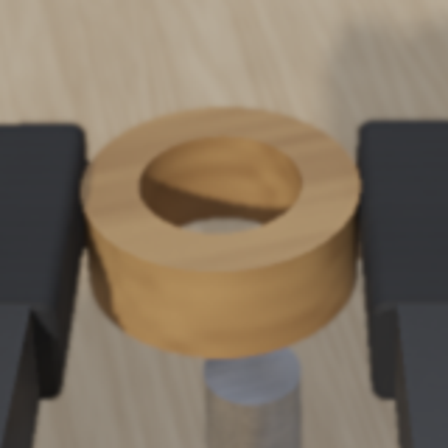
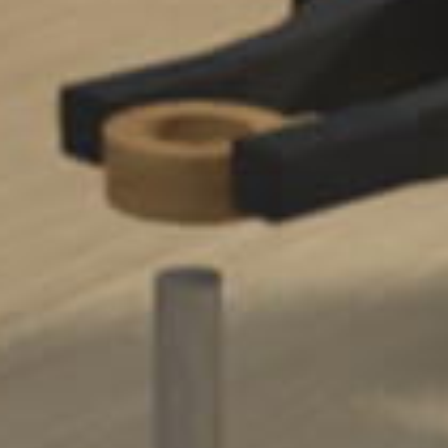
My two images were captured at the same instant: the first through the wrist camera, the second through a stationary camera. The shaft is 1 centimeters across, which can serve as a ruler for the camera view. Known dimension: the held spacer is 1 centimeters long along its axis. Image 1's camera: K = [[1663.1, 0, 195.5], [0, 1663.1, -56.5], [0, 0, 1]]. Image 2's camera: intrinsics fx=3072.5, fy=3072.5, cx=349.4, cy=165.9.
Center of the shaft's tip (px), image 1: (251, 369)
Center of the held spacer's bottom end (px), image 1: (223, 268)
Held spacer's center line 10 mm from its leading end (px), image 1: (220, 185)
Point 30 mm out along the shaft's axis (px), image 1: (244, 123)
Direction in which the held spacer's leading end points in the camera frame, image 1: [0.04, 0.88, 0.46]
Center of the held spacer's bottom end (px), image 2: (198, 197)
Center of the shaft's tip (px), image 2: (188, 276)
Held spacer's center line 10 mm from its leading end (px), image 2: (197, 130)
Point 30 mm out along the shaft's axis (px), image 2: (188, 76)
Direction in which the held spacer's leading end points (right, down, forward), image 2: [-0.01, 0.96, 0.29]
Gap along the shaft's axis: 12.7 mm
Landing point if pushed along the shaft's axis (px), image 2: (197, 281)
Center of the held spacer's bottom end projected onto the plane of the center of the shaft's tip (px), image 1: (227, 366)
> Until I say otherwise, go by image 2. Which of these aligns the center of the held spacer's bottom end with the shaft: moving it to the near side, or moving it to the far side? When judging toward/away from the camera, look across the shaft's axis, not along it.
Far side
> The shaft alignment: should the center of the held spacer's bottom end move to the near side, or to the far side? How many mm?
Far side, 2.2 mm
